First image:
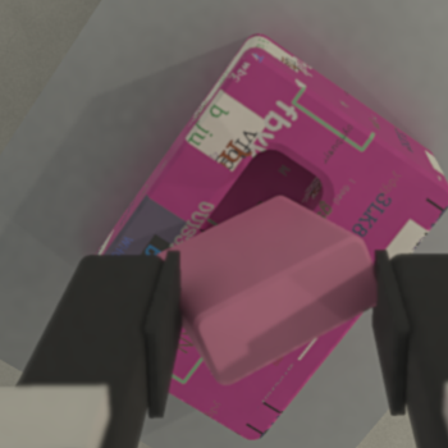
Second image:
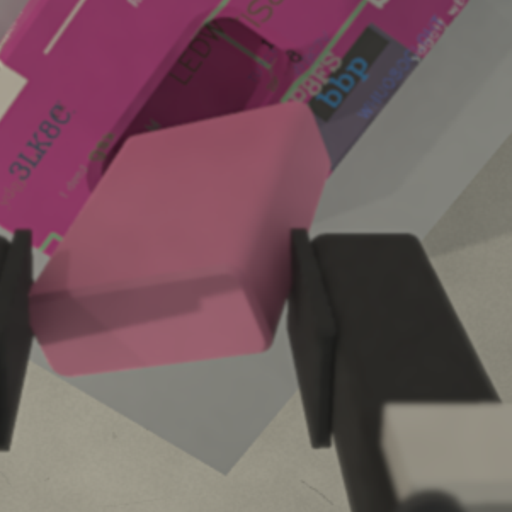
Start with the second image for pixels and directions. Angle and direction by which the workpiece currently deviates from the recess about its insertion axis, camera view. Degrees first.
34° clockwise

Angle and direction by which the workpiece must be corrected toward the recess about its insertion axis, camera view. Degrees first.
34° counterclockwise

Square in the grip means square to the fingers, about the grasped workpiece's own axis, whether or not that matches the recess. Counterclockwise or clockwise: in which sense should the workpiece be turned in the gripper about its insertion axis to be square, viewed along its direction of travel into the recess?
Clockwise

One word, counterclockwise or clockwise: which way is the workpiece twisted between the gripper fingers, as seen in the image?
counterclockwise

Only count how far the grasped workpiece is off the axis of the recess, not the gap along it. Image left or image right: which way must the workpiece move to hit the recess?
Image left

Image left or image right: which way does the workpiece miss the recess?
Image right

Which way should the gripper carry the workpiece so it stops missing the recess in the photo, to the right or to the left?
It should carry it to the left.

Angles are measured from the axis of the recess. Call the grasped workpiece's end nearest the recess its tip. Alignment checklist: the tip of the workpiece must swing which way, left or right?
left

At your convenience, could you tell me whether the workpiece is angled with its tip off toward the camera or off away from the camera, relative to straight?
Toward

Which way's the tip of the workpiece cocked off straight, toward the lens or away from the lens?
Toward

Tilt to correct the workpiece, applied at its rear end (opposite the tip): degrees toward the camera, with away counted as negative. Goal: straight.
8°
